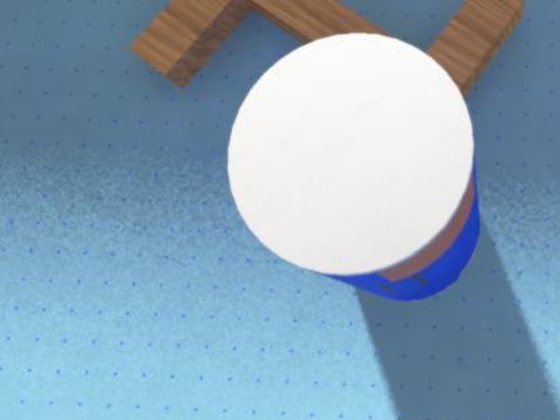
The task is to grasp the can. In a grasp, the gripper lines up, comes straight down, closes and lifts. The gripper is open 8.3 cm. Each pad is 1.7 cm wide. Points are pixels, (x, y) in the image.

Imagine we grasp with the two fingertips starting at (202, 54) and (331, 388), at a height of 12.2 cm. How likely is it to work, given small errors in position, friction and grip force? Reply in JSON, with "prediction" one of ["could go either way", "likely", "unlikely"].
{"prediction": "unlikely"}
